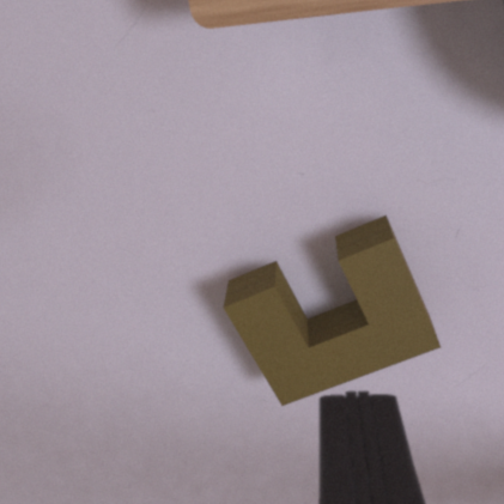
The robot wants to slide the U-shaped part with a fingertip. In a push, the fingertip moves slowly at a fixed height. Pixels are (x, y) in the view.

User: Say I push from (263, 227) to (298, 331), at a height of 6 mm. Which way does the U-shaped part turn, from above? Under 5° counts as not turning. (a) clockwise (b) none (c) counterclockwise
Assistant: c
